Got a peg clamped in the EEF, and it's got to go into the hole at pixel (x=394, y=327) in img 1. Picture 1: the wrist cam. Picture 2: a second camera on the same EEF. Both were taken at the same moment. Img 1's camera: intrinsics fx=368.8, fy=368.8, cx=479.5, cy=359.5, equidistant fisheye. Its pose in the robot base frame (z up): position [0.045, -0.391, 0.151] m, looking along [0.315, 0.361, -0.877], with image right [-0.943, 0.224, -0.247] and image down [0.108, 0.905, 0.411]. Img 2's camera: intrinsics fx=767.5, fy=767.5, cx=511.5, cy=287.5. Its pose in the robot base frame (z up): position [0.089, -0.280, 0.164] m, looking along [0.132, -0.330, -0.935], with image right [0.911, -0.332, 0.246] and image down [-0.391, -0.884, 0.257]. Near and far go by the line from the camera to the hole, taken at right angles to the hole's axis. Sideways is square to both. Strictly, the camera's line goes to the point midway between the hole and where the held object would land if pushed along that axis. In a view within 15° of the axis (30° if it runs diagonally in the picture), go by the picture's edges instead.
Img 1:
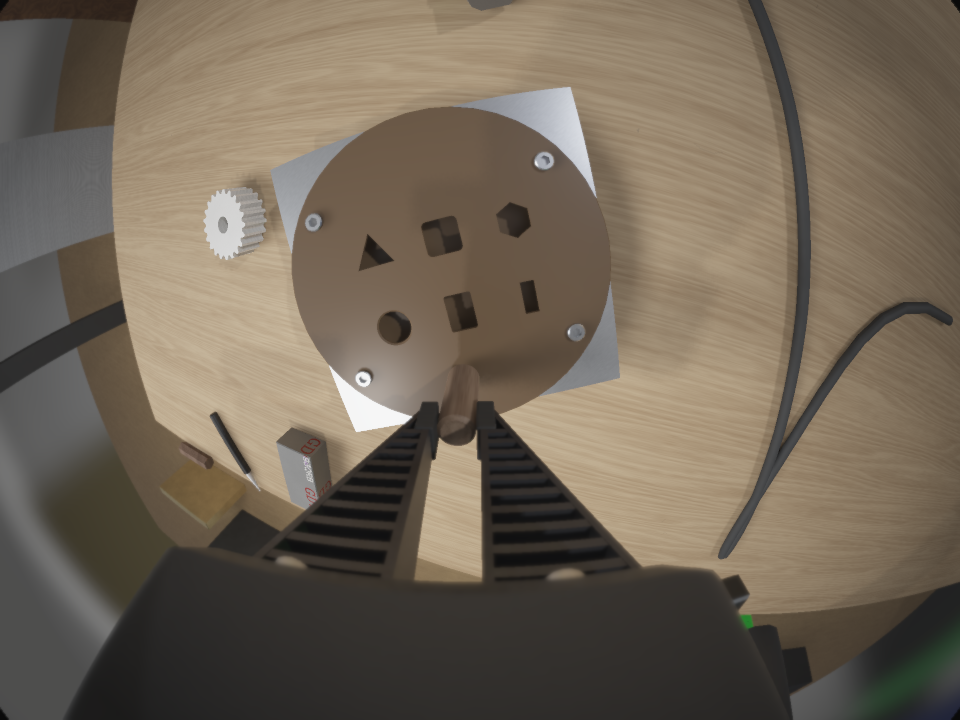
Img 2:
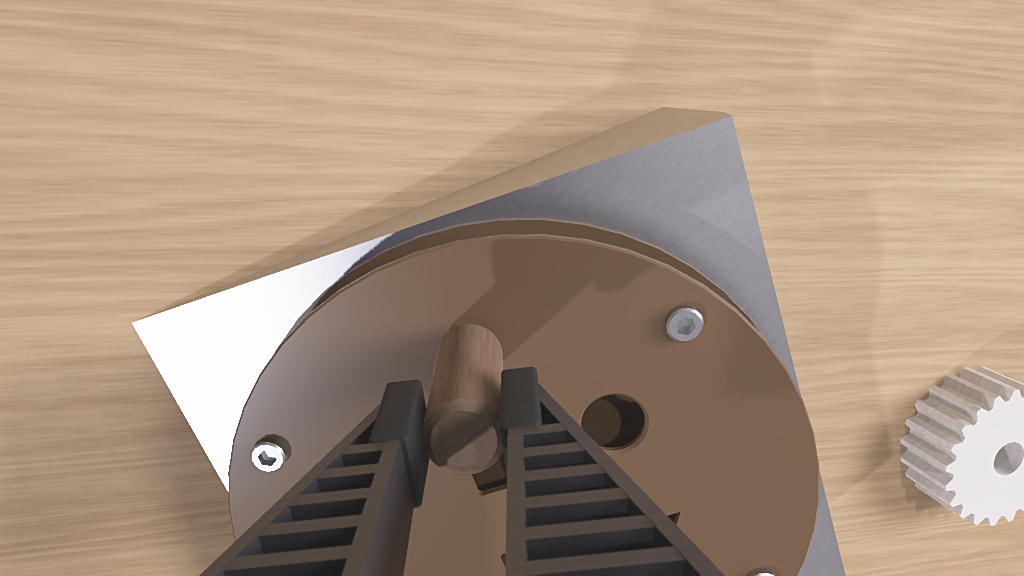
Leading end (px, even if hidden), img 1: (463, 376)
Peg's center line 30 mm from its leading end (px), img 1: (457, 422)
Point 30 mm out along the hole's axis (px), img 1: (373, 356)
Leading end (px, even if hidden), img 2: (470, 352)
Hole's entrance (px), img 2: (613, 424)
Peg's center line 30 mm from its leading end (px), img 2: (465, 423)
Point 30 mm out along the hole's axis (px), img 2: (637, 521)
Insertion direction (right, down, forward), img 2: [0.00, -0.35, 0.94]
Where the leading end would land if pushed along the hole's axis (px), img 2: (470, 349)
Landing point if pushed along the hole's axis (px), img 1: (464, 375)
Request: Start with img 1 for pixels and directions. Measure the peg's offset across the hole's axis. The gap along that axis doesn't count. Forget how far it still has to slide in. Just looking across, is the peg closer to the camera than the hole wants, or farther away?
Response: farther away
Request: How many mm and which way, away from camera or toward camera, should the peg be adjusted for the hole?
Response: 8.8 mm toward the camera.
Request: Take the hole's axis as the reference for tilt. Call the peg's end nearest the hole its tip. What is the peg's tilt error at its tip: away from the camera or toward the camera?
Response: The tip is off by 4.8° toward the camera.
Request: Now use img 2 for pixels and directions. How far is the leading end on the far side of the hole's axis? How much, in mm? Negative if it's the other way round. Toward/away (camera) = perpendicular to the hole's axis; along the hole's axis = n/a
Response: -18.8
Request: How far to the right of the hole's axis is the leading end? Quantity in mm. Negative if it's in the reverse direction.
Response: -26.2
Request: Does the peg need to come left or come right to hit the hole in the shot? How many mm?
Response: Right, 26.2 mm
